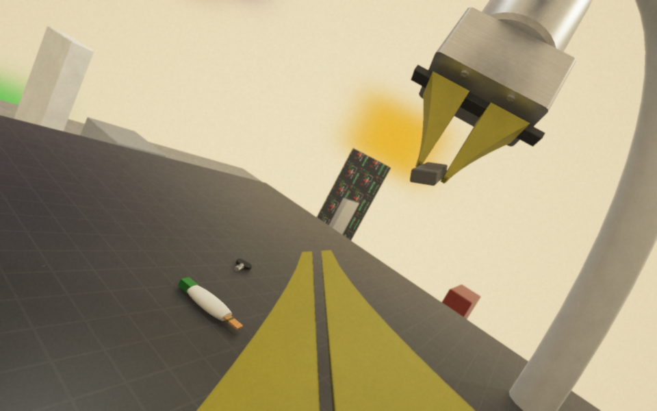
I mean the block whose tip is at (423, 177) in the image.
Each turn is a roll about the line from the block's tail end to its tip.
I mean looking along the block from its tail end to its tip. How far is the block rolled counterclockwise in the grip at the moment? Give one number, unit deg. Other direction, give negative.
-23
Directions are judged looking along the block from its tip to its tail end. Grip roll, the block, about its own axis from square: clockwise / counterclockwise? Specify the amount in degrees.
counterclockwise, 23°
